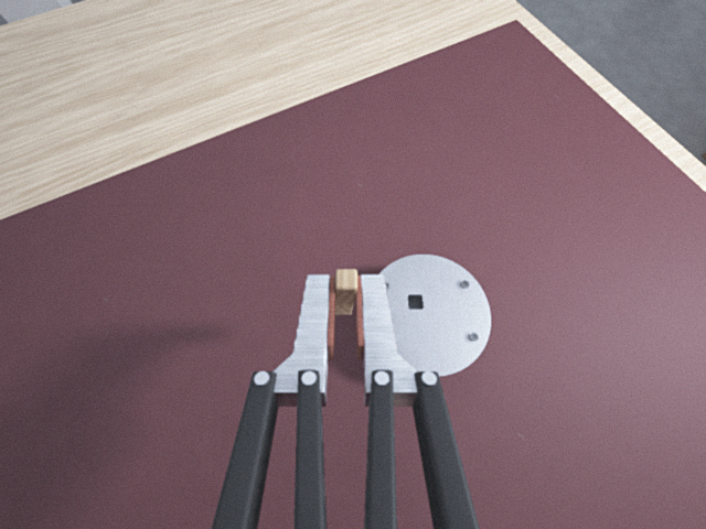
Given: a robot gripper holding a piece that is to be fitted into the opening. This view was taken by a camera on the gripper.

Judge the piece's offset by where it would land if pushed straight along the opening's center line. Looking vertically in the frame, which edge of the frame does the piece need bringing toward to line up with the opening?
The top edge
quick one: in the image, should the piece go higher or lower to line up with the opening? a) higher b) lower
a
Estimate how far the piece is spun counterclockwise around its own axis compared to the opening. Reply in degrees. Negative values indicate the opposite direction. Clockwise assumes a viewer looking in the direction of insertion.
-2
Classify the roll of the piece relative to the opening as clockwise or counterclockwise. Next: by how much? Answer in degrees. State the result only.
clockwise, 2°
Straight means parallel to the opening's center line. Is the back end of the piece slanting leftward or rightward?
It slants rightward.
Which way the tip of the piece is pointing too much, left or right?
It points too much to the left.
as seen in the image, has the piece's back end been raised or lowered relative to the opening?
it's been raised.
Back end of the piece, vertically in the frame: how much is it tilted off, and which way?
2°, up
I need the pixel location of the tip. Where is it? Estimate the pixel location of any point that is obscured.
[342, 306]
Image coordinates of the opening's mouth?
[415, 301]
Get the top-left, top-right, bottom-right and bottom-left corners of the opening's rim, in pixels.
[407, 294], [422, 294], [423, 308], [408, 309]
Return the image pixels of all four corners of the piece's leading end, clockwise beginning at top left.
[335, 299], [350, 300], [350, 313], [335, 313]
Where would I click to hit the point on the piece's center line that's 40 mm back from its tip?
[346, 279]
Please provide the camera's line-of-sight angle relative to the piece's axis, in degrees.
16°
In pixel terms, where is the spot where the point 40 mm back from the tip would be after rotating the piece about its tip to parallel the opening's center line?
[341, 282]
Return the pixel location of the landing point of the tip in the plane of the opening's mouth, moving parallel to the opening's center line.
[343, 318]
